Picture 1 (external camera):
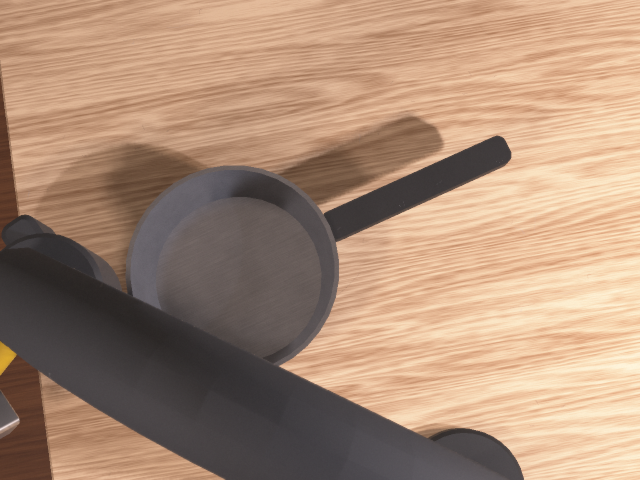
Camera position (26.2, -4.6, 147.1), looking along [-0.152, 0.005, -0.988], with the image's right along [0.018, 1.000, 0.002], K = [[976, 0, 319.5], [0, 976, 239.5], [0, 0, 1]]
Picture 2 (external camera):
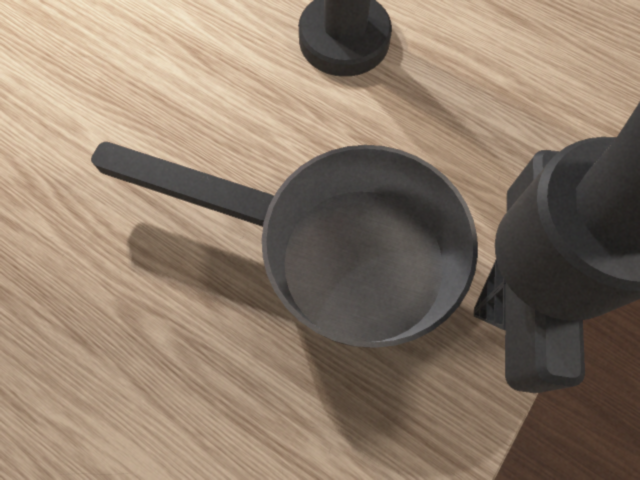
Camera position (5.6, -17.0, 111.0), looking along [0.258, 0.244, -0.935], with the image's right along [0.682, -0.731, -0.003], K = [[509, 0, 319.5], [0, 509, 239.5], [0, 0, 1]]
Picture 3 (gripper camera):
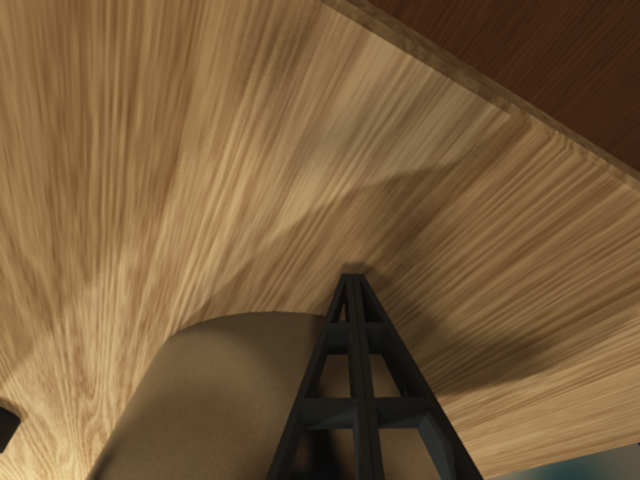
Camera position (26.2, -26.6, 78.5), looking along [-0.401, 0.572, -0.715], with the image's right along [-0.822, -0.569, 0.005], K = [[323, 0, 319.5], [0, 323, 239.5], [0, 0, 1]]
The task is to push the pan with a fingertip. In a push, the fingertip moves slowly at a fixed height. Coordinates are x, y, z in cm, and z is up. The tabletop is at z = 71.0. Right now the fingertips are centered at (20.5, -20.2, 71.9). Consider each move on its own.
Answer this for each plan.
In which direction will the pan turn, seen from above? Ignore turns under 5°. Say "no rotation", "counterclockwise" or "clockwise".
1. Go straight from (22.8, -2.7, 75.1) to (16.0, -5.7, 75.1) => counterclockwise
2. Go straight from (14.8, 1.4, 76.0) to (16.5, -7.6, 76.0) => no rotation
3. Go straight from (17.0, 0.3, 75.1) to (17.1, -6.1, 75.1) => no rotation
